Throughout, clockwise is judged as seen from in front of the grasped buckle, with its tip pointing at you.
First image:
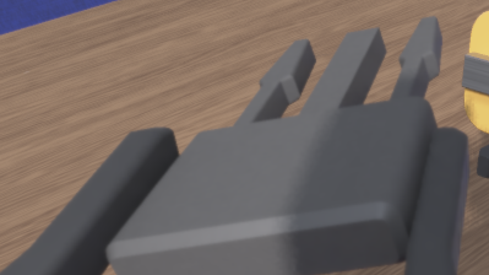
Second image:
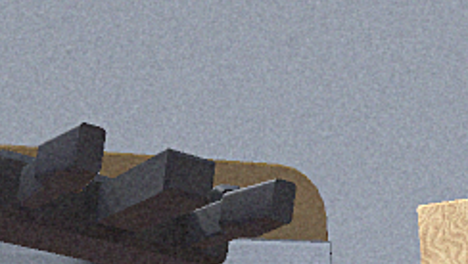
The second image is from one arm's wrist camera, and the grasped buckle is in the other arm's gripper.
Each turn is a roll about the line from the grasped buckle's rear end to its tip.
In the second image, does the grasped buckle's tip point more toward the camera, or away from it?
toward

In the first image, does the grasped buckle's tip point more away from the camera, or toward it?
away

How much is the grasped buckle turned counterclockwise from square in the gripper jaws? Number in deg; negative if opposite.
-12

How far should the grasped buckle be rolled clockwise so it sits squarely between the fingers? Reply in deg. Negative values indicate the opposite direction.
-12
